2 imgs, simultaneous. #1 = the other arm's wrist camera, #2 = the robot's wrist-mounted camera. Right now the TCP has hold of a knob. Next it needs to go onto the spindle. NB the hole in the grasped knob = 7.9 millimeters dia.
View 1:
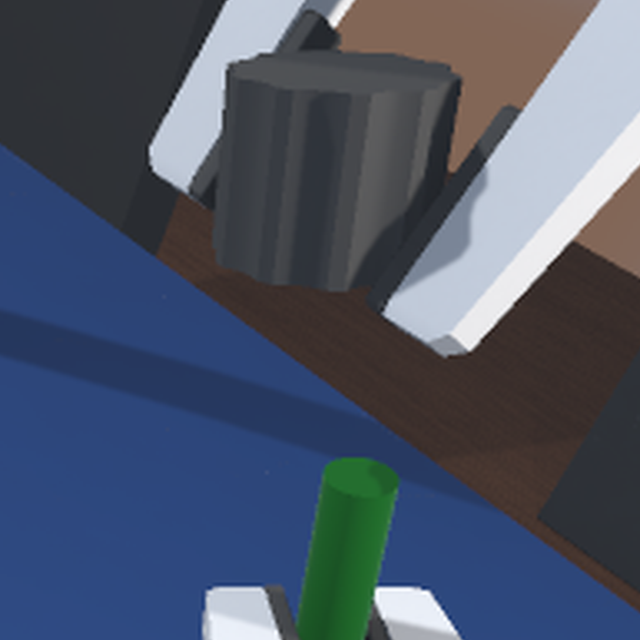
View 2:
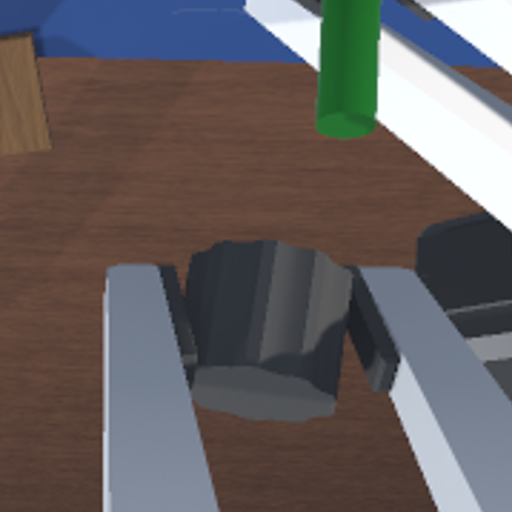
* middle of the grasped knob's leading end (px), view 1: [319, 255]
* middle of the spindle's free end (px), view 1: [361, 476]
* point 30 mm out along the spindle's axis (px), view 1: [419, 189]
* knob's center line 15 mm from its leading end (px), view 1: [339, 91]
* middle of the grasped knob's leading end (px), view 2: [269, 274]
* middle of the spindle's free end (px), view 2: [345, 125]
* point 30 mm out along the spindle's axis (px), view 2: [335, 339]
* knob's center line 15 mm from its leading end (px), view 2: [253, 381]
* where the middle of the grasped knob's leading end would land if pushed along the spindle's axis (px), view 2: [279, 125]
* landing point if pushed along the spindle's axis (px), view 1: [287, 449]
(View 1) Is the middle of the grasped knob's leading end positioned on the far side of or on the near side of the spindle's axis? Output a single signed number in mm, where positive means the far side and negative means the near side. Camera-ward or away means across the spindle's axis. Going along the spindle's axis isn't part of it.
+3.2
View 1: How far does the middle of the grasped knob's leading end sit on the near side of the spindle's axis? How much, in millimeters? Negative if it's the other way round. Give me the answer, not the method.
-3.2
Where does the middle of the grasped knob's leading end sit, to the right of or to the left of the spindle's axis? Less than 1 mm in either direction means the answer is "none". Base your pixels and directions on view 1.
left
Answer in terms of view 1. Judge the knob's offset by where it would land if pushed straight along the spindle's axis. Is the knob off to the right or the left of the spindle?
It's off to the left.
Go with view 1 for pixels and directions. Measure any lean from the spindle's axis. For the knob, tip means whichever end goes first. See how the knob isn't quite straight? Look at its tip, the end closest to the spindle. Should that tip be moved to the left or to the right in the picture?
Left
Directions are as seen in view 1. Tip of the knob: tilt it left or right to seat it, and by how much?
Left by 2.2°
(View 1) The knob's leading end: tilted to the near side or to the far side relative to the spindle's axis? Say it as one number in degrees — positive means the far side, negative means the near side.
-5.6
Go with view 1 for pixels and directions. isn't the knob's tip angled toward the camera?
yes
